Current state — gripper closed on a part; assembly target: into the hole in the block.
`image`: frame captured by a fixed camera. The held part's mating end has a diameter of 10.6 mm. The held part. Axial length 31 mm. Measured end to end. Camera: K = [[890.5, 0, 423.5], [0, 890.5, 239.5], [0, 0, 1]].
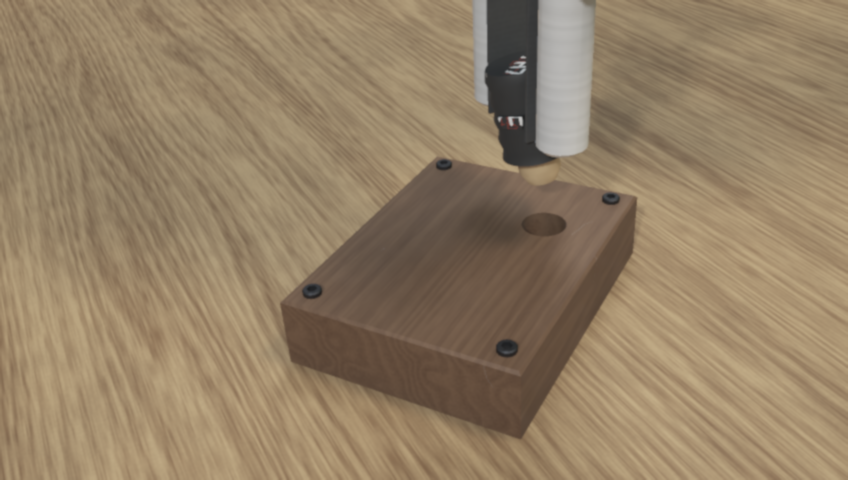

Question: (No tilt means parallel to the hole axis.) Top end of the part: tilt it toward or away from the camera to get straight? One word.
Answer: toward

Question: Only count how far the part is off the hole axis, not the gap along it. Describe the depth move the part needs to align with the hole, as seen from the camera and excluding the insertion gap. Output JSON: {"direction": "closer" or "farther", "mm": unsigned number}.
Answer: {"direction": "closer", "mm": 4.3}

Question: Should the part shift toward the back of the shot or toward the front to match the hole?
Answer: Toward the front

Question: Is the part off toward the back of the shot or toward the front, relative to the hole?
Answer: Toward the back

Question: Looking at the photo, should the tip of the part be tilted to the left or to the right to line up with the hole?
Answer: To the left.

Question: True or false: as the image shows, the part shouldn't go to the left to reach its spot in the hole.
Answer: True

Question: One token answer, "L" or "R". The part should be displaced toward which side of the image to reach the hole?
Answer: R
